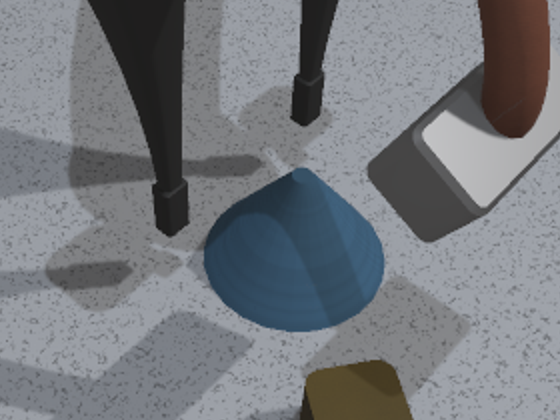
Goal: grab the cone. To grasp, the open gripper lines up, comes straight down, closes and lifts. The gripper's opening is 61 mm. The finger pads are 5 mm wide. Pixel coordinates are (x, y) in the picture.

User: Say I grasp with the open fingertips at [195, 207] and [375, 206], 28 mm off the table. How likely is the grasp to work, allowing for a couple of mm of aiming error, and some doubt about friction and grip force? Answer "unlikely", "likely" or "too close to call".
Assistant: too close to call
